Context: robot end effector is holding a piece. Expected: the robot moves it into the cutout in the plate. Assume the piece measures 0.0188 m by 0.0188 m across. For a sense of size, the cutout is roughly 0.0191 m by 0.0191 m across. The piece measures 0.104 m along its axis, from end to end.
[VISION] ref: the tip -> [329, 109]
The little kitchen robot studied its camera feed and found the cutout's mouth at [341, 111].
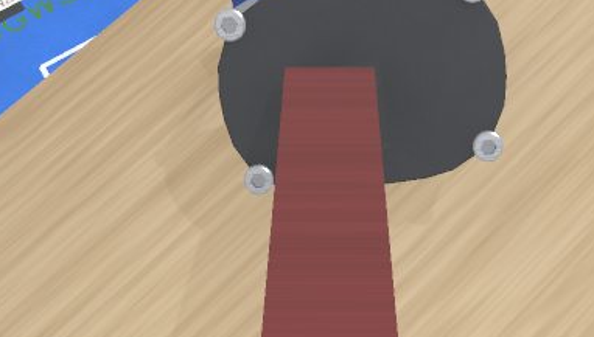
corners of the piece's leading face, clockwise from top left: [285, 67], [374, 67], [371, 148], [287, 148]
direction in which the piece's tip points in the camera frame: [0.00, -0.63, 0.78]
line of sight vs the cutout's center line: 10 degrees
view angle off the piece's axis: 25 degrees

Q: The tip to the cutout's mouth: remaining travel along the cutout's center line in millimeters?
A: Hard to tell from nearly end-on: probably 0 to 17 mm. A look from the side would settle it.
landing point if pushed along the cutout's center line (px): [330, 105]

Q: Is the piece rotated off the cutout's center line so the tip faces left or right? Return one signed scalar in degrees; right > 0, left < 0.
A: -2

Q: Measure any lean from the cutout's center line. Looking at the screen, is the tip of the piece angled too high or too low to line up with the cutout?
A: Too high

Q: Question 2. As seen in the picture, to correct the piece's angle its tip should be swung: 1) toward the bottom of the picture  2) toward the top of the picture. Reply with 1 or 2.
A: 1

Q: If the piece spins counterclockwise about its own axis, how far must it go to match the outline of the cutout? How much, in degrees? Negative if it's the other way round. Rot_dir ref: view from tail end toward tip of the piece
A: 9

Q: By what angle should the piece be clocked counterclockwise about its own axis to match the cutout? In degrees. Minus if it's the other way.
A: 9

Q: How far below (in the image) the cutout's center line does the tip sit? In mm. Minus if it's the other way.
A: -1.2

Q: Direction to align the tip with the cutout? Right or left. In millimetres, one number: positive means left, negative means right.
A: -2.5

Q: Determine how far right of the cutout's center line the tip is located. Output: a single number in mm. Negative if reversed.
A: -2.5
